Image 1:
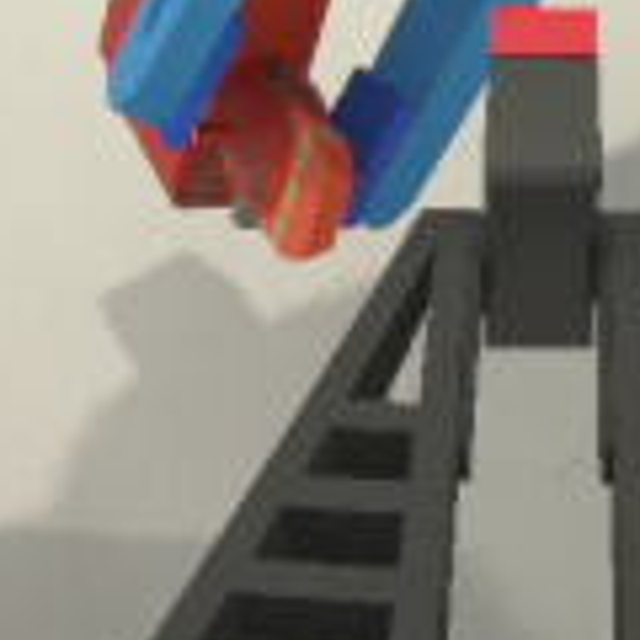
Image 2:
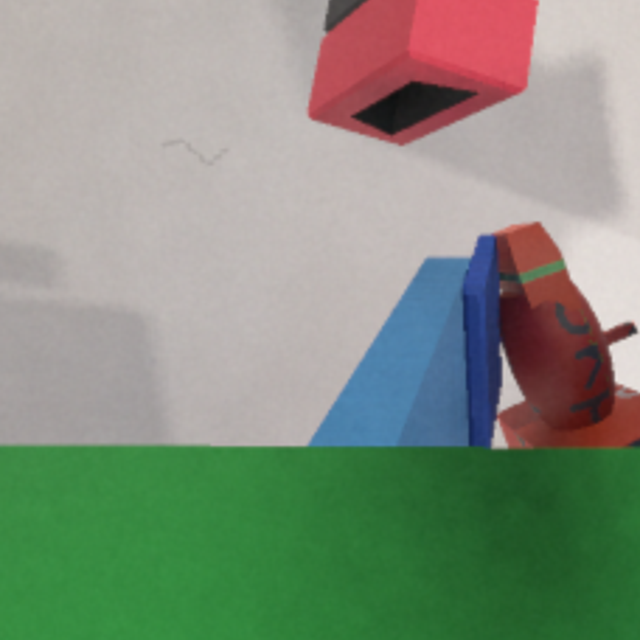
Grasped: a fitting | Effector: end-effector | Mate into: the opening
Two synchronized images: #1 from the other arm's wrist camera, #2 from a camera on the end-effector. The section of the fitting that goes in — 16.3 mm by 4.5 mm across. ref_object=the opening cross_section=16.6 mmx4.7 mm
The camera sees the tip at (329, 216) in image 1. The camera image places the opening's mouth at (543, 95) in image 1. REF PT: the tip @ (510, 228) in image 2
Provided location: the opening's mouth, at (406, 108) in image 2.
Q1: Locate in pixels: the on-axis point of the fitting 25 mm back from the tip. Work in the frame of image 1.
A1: (238, 83)
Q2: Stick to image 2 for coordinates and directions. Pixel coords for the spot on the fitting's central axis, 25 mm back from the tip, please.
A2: (589, 441)
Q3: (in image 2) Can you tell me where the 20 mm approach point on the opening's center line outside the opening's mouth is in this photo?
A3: (363, 359)
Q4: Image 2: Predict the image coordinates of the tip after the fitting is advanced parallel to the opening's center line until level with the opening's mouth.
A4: (514, 203)
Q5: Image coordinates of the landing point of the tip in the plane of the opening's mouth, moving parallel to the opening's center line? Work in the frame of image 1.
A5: (325, 234)
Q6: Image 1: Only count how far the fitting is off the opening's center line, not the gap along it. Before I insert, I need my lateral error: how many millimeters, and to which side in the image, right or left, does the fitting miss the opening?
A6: 19.6 mm, left
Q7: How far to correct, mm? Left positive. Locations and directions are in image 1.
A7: -19.6 mm
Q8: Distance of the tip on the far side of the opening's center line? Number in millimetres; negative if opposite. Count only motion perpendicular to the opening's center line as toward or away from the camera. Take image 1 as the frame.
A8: +21.5
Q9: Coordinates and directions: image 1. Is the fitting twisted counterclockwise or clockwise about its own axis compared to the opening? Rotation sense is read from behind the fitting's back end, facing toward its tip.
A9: counterclockwise
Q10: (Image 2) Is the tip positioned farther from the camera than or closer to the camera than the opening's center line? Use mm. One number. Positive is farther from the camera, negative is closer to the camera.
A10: +26.9
